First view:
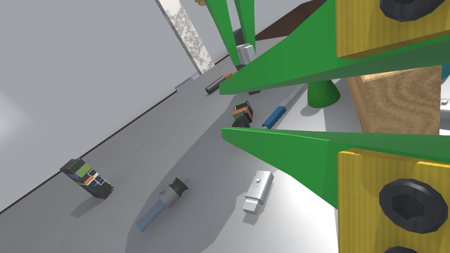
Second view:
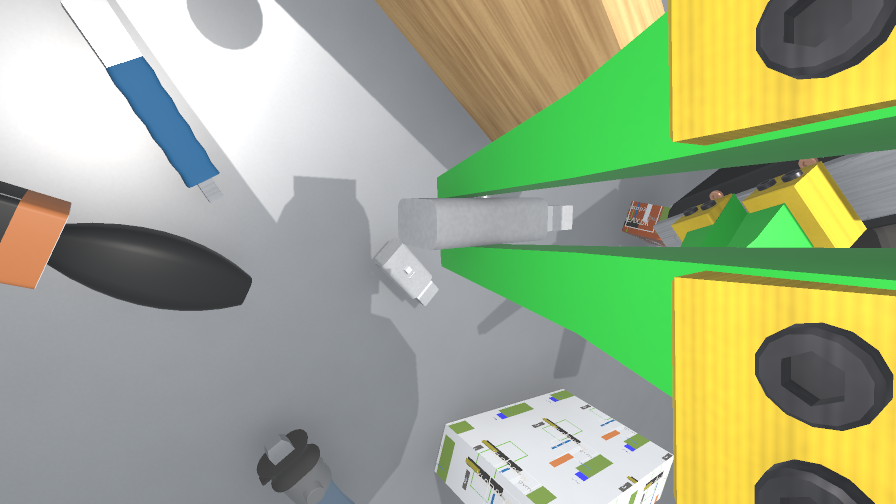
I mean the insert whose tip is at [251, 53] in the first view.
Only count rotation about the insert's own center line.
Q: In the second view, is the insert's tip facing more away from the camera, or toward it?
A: away
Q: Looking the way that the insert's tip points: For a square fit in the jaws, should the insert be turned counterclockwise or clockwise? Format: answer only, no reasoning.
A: counterclockwise
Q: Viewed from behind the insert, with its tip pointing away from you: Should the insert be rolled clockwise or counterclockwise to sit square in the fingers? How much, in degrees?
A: counterclockwise, 5.2°
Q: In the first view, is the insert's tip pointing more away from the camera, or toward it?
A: toward
